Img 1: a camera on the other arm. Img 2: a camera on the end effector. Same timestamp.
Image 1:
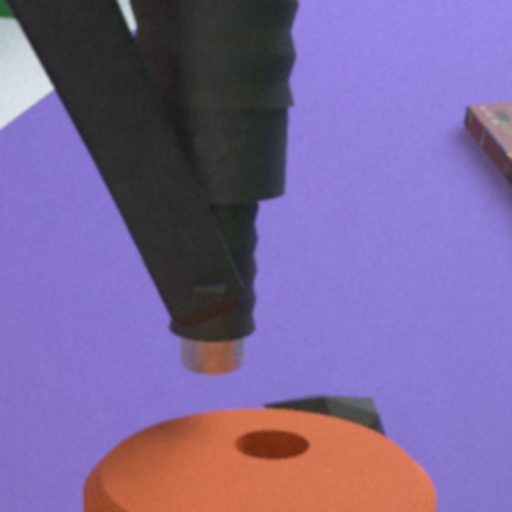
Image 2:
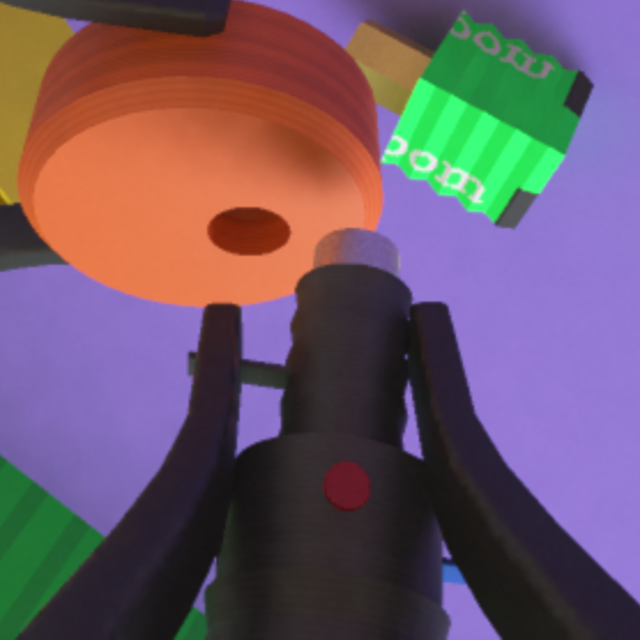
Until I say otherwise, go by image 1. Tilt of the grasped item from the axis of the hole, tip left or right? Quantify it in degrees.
Left, 1°

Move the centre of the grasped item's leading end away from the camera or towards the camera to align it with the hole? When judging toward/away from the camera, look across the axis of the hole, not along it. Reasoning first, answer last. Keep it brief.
Image 1: tip at (212, 362), hole at (271, 444)
Image 2: tip at (357, 252), hole at (248, 232)
Let g be the gap along the axis, d the offset away from image 1's camera, and s the offset to the right in image 1
s ≈ -8.7 mm
In image 1 it looks 12.2 mm out along the axis: 0.92 g + 0.39 d + 0.02 s = 12.2
In image 2 it looks 12.6 mm across the axis (right is positive): 1.0 d - 0.03 s = 12.6
Solving: g = 8.2 mm, d = 12.3 mm
Answer: Towards

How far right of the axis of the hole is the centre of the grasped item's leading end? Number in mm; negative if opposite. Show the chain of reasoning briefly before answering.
Tip at (212, 362), hole at (271, 444)
Gap along the axis ≈ 8.2 mm
Pushed straight in, it lands at (212, 413)
Its miss has a component of 59.0 px left
Scale that way ≈ 6.76 px/mm
Offset = 59.0 / 6.76 = 8.7 mm
Answer: -8.7

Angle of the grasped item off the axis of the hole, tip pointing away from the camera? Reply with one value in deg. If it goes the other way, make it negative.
6
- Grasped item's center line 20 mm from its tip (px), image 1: (212, 233)
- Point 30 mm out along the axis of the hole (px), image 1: (274, 227)
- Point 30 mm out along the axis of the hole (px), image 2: (237, 468)
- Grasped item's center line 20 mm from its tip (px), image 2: (342, 419)
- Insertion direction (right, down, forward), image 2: [-0.01, -0.71, 0.70]
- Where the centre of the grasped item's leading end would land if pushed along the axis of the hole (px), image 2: (354, 195)
